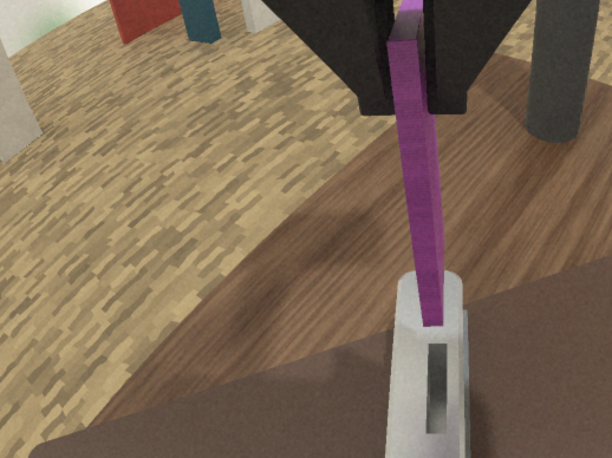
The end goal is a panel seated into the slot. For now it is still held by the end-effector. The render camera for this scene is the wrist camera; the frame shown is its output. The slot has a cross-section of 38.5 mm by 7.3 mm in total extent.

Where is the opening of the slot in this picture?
(437, 386)
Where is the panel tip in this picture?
(434, 279)
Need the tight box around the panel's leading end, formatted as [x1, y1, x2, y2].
[423, 239, 444, 327]
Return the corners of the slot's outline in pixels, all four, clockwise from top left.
(428, 343), (447, 343), (446, 433), (425, 433)
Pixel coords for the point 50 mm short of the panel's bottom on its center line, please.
(419, 123)
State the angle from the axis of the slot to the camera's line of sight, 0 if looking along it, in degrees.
29°
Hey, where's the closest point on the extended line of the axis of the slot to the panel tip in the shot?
(433, 291)
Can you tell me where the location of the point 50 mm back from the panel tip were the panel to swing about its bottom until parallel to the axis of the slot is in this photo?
(430, 133)
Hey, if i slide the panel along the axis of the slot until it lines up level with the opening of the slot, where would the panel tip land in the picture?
(437, 375)
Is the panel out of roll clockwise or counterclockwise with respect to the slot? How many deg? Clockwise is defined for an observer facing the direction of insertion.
0°
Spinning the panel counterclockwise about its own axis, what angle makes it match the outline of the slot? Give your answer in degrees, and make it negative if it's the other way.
0
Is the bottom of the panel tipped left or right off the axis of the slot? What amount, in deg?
right, 3°
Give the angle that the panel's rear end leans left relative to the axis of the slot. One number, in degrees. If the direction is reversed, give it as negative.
+3
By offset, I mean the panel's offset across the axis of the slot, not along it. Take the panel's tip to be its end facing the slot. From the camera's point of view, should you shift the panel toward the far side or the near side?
The near side
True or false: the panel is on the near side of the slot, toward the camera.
False
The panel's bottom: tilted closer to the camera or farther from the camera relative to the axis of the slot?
closer
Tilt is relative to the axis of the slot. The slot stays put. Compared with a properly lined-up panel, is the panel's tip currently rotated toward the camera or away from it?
The tip is rotated 6° toward the camera.
